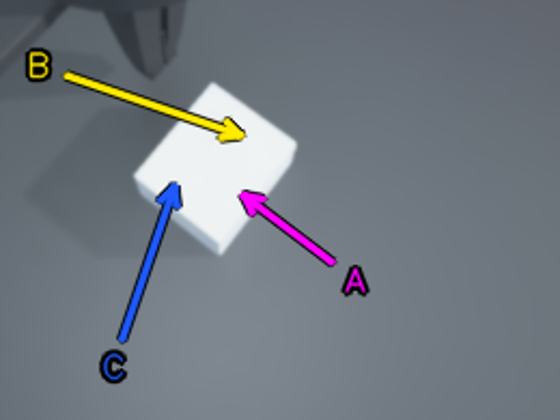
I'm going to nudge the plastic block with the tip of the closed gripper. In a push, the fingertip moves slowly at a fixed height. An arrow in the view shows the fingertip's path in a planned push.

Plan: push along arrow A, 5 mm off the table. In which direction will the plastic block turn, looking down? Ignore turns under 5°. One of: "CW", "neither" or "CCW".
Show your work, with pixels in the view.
The push goes from (331, 262) to (244, 195).
In the view, it goes mostly left.
The center of mass is at (215, 169). Projected to the push's height, it's at (215, 174).
The push's line passes through the center of mass.
Pushing left, through the center of mass, slides it with almost no turn.
Answer: neither
